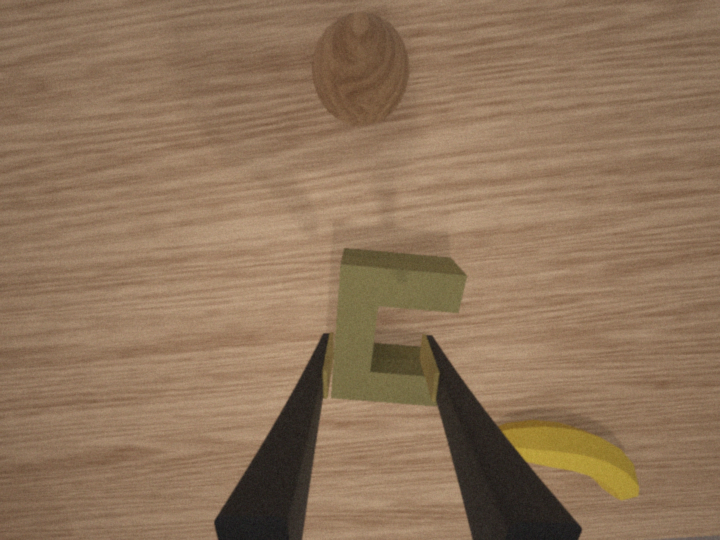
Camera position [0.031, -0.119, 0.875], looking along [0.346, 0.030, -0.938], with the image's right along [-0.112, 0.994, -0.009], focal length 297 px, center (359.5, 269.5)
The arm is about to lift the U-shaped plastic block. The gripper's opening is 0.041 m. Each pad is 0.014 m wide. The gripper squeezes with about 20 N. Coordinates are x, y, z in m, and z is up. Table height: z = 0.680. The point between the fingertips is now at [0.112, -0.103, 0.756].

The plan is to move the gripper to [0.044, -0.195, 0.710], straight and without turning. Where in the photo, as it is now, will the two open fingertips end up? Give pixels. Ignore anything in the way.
[179, 167] and [257, 168]

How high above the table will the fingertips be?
0.030 m

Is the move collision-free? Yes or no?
Yes
